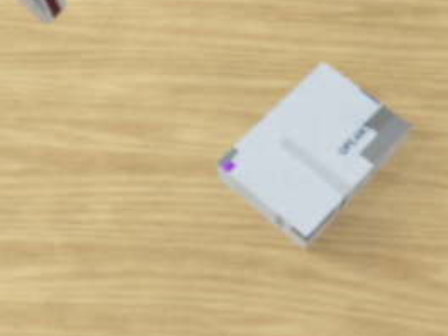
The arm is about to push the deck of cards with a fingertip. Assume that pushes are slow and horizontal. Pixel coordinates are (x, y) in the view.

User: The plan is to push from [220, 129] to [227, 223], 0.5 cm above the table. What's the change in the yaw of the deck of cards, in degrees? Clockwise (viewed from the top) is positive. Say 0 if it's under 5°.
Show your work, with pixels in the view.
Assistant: In the view, it goes mostly down.
The center of mass is at [314, 151].
The push's line passes left of the center of mass.
Pushing down, left of the center of mass, turns it counterclockwise.
Answer: -20
